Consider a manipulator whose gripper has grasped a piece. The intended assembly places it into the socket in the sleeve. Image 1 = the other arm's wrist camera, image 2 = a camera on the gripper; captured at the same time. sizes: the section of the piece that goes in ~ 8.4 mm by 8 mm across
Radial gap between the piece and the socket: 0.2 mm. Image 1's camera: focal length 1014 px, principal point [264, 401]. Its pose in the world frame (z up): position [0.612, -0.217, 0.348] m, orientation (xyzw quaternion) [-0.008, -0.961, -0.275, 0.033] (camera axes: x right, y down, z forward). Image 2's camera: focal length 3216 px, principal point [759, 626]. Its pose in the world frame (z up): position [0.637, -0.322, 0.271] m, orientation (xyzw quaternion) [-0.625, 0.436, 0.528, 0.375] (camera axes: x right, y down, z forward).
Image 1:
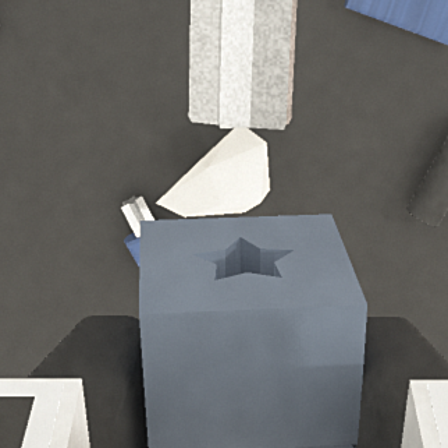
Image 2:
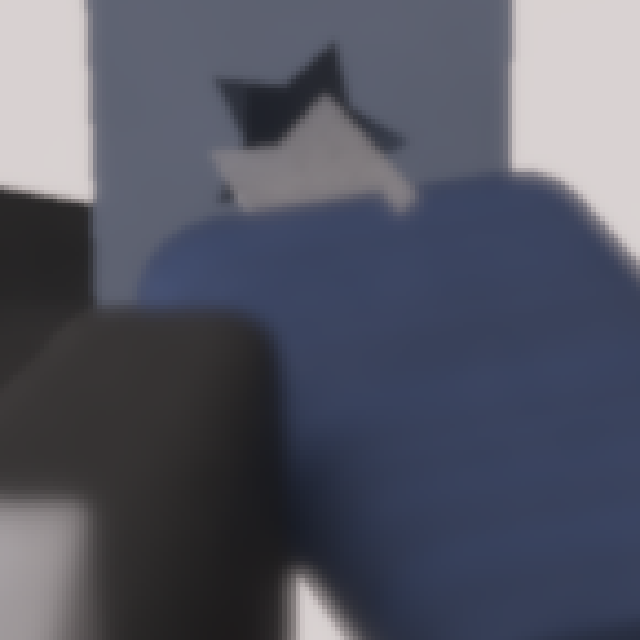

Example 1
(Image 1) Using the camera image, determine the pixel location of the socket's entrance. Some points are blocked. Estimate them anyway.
[244, 259]
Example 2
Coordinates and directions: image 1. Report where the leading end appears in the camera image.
[243, 124]
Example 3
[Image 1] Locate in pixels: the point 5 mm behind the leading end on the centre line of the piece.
[245, 57]
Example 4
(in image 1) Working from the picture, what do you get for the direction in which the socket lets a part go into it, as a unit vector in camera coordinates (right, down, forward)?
[0.00, 0.84, 0.54]
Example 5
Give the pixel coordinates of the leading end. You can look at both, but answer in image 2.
[302, 197]
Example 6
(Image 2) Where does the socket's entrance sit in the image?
[303, 141]
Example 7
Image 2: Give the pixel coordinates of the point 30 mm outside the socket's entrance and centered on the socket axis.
[303, 309]
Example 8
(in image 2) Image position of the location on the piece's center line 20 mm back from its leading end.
[423, 350]
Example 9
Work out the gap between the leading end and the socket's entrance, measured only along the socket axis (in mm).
11.6
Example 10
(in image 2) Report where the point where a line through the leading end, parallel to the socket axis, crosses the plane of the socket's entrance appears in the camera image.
[302, 140]
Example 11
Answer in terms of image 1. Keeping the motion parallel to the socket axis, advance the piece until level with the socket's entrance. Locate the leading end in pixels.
[244, 259]
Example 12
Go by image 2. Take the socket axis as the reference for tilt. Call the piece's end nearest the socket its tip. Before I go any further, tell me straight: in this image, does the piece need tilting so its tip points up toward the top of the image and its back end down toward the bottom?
No
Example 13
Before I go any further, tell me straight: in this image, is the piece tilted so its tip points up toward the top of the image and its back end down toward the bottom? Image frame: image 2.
Yes
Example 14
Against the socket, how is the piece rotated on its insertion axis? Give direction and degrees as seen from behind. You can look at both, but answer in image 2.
Anticlockwise 6°
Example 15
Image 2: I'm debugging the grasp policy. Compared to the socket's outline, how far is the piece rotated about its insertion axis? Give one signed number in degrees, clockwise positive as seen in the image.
-6°
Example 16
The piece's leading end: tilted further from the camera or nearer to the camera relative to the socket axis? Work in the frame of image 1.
Nearer
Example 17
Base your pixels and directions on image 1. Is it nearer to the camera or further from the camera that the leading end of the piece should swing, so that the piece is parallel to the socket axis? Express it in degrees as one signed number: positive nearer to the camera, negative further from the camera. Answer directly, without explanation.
-12
